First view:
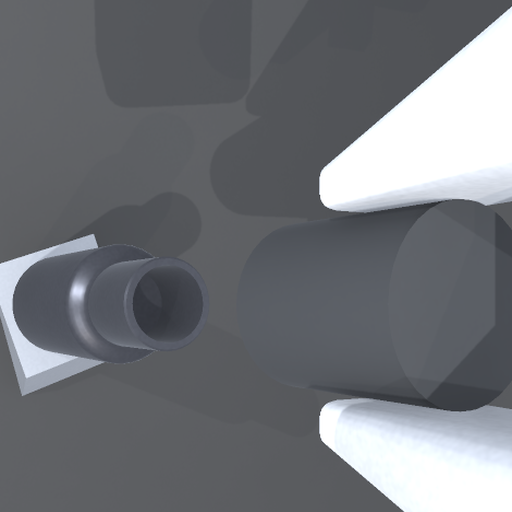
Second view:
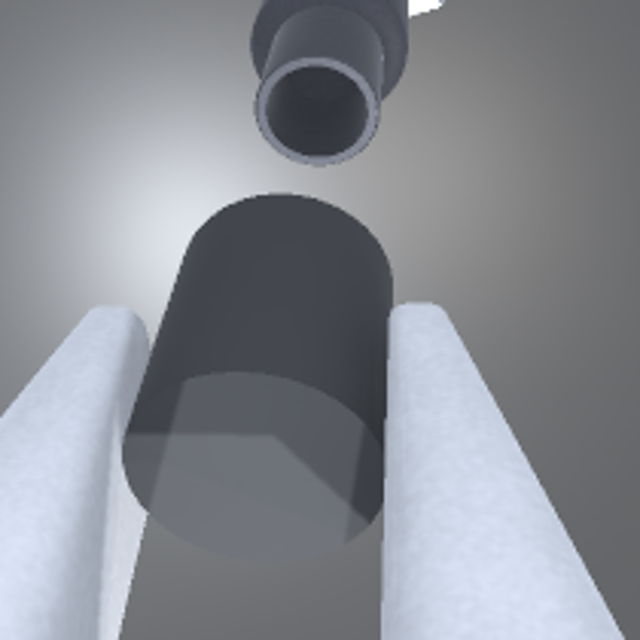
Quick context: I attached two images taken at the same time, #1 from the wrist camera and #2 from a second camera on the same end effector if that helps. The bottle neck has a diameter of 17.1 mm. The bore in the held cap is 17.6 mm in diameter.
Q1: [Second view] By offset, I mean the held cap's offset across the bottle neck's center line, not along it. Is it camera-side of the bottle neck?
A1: Yes.

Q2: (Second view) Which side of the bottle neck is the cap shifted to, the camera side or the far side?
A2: The camera side, 1 mm.

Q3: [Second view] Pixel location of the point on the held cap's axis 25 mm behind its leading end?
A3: (256, 459)

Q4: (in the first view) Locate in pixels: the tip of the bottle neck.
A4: (168, 303)

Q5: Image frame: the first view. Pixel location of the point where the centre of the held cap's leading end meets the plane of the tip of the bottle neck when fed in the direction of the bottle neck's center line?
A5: (172, 305)

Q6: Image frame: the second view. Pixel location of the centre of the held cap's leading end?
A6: (286, 285)

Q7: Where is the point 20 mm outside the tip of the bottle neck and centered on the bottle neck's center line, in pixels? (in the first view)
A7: (223, 303)

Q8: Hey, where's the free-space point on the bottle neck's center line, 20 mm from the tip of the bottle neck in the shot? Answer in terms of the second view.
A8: (303, 188)

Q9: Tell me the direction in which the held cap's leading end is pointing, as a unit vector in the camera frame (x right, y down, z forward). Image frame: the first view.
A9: [-0.52, 0.00, 0.85]

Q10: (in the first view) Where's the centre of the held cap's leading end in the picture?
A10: (303, 305)

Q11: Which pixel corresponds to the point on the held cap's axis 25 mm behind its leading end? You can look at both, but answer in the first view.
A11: (451, 305)

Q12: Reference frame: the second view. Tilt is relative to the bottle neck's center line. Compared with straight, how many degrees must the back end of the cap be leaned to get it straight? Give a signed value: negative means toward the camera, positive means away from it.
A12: +2°

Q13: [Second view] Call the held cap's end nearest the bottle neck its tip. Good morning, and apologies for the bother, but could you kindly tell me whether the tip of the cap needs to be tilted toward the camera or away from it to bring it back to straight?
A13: Toward

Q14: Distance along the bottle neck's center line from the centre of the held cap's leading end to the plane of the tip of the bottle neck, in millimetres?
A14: 40 mm

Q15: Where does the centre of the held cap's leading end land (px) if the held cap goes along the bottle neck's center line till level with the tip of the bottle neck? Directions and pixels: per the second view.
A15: (318, 107)

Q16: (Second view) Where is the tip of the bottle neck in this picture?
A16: (316, 112)

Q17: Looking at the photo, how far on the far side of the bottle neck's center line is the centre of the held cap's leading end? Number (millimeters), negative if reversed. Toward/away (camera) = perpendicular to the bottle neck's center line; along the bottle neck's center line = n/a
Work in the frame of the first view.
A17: 1
